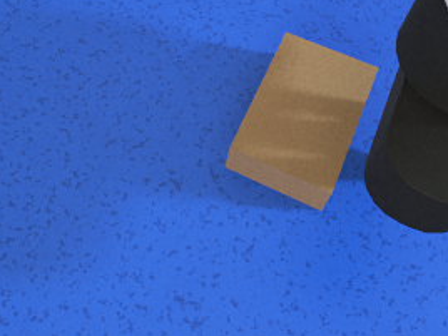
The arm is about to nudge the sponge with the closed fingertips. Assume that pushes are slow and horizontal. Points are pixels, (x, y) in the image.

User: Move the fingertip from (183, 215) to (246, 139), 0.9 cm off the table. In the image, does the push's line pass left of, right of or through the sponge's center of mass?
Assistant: Left of it

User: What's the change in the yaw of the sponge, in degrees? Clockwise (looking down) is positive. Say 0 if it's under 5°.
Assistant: 9
